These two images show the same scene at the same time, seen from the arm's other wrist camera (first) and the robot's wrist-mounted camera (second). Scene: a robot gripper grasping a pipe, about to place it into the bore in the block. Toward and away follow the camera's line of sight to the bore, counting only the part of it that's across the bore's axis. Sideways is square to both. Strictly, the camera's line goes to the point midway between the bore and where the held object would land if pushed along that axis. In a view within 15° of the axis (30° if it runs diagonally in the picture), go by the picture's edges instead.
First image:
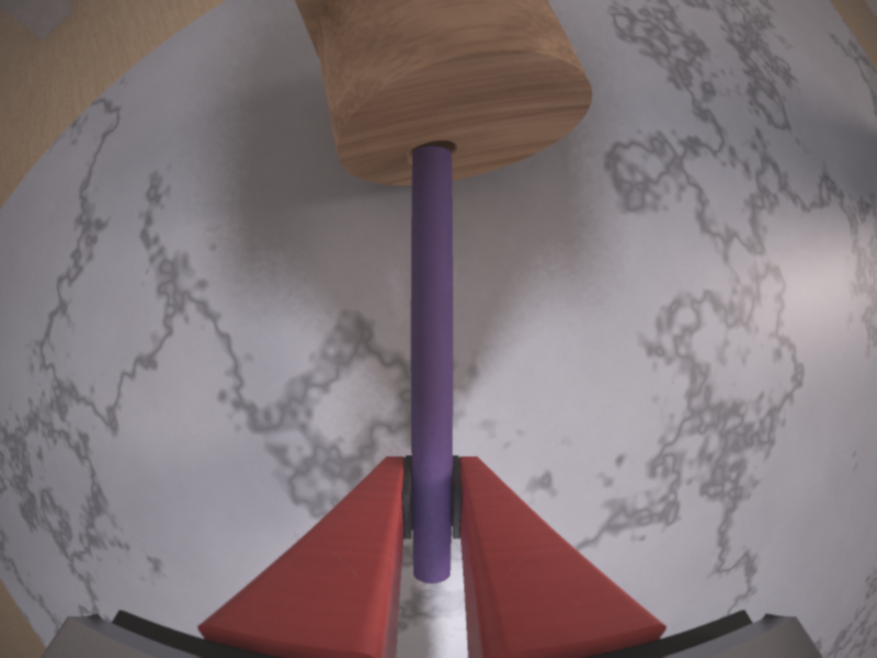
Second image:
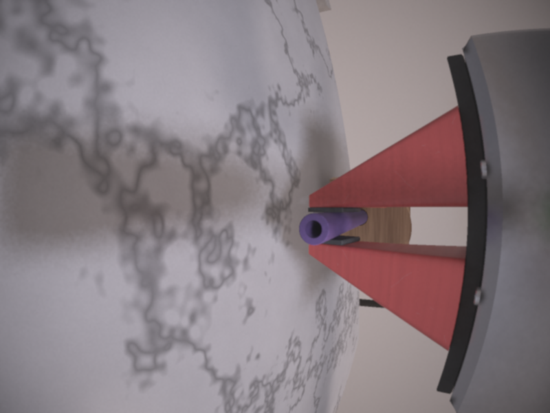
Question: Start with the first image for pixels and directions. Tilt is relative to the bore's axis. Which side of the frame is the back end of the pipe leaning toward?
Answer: Left
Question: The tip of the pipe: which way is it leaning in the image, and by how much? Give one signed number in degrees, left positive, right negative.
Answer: -14°
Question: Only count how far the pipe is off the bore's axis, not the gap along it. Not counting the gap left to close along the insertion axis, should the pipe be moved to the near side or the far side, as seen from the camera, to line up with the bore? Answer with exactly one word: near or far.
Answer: far
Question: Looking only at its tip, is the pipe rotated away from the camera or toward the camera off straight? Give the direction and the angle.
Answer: Away from the camera, 2°
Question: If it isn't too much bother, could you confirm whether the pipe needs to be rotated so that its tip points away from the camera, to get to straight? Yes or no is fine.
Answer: No
